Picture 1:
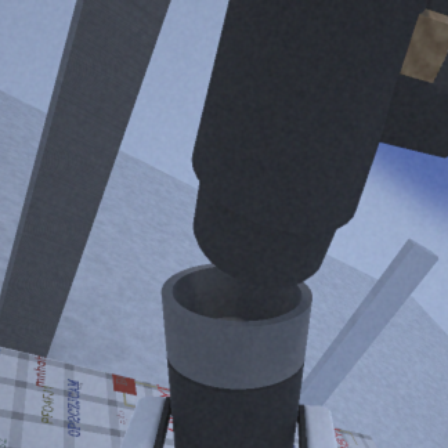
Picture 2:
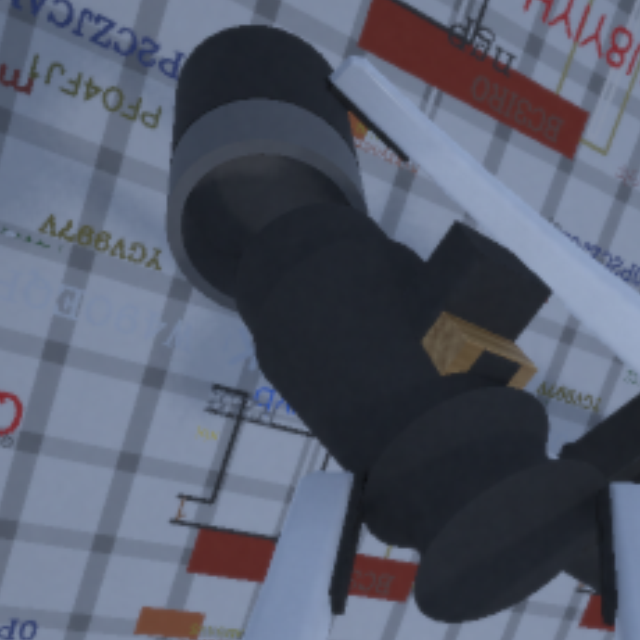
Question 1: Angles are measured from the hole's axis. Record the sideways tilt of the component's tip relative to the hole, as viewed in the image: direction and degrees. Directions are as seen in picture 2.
Left, 20°
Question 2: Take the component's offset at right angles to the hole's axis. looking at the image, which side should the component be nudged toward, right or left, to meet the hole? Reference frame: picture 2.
left
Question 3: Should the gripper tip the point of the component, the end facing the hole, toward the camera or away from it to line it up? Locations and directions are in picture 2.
Away from it
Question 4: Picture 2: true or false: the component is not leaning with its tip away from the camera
true
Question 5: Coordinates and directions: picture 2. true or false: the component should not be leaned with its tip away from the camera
false
